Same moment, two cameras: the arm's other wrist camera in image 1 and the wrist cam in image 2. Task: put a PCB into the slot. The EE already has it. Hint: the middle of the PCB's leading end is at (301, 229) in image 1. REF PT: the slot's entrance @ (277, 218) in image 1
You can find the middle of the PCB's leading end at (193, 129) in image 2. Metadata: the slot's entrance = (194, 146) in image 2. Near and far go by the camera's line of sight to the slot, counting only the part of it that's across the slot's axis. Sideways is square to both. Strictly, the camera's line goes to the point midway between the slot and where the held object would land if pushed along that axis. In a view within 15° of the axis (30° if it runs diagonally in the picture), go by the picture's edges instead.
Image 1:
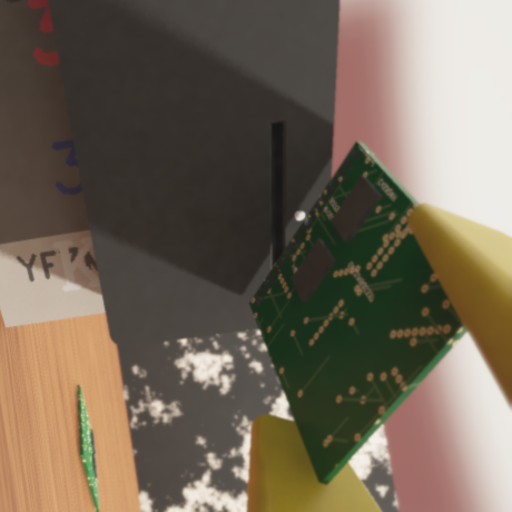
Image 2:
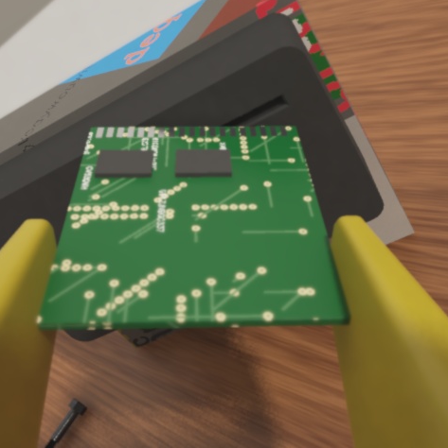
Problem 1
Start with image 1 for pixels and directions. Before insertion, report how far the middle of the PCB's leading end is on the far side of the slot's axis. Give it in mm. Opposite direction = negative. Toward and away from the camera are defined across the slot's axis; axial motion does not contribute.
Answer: 4
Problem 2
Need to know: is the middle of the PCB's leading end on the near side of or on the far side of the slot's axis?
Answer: far side
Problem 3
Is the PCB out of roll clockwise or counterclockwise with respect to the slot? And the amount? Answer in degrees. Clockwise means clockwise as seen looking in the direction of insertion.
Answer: clockwise, 31°
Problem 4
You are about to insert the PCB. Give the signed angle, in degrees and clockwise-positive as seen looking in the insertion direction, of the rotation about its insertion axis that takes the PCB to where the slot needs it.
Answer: -31°
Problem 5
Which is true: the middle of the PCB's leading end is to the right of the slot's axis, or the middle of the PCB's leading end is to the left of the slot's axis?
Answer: right
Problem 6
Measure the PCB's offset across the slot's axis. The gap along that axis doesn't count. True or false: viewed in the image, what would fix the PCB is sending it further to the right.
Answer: False
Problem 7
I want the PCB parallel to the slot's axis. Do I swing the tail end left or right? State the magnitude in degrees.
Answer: 0°
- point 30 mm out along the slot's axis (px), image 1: (325, 305)
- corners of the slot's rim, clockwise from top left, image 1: (271, 124), (283, 122), (283, 297), (273, 299)
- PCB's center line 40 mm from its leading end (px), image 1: (377, 357)
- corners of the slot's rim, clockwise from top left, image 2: (110, 185), (281, 96), (286, 105), (116, 191)
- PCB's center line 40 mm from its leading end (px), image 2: (195, 273)
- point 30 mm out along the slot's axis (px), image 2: (195, 245)
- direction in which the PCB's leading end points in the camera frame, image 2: [-0.03, -0.57, 0.82]
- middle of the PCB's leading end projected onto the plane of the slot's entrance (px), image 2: (193, 125)
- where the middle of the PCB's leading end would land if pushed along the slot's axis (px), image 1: (299, 225)
